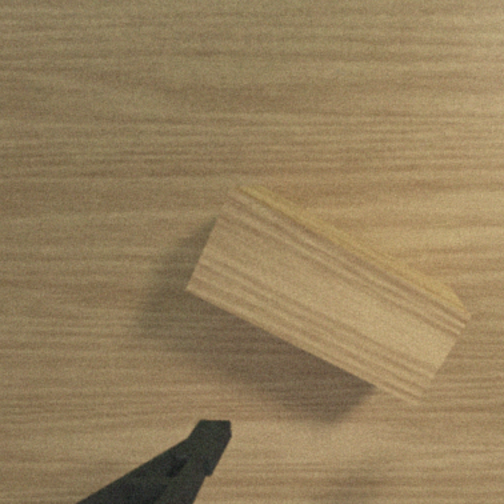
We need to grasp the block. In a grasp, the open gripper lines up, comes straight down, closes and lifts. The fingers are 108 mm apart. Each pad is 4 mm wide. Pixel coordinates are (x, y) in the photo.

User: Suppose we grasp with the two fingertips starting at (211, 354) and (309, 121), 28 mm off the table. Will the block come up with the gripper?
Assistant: Yes.
